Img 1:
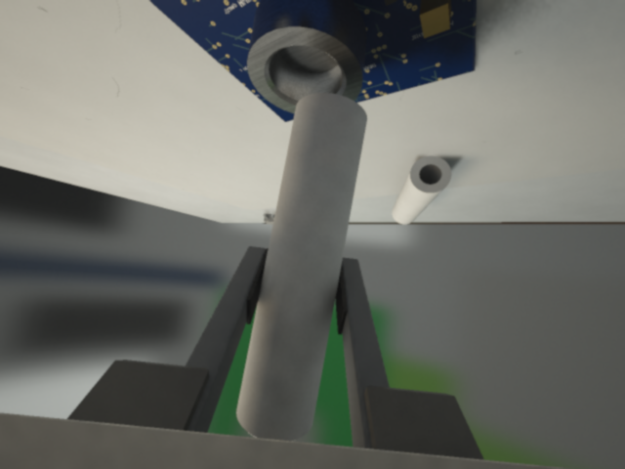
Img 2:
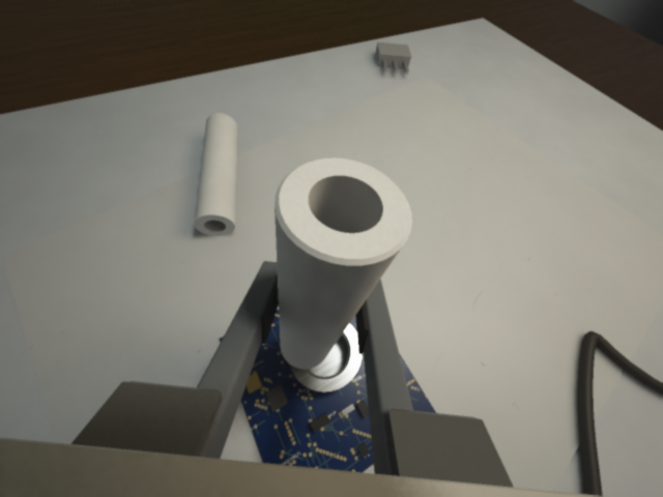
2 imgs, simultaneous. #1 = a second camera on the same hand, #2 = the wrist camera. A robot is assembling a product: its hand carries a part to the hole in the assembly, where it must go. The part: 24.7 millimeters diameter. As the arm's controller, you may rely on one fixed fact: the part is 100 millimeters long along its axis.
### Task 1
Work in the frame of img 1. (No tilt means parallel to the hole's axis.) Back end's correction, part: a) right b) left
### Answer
a

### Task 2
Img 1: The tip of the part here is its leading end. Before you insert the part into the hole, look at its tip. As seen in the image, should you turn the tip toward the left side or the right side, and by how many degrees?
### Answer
The left side, 4 degrees

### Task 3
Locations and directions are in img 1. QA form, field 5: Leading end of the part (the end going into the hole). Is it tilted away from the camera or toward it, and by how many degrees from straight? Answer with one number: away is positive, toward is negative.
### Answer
-4°

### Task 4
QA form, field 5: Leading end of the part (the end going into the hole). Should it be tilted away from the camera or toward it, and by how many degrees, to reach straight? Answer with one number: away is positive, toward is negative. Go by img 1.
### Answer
4°

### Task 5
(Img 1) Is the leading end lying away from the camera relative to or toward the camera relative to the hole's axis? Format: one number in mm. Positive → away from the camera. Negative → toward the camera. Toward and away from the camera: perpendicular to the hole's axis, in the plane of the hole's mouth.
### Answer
0.9

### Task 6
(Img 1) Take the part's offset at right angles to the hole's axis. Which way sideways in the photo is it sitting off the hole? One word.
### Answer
right

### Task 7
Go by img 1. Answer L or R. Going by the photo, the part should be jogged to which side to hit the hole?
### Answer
L
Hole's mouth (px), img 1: [305, 81]
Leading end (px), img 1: [331, 116]
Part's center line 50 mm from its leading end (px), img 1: [304, 260]
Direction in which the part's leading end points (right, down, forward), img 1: [0.18, -0.98, 0.05]
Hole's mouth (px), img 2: [325, 350]
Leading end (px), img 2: [305, 342]
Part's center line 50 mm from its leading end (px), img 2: [316, 305]
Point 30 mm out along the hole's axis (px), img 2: [329, 339]
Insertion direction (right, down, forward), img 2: [-0.09, 0.48, 0.88]
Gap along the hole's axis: 10.6 mm
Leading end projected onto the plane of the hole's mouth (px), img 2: [305, 345]
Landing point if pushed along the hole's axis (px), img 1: [334, 88]
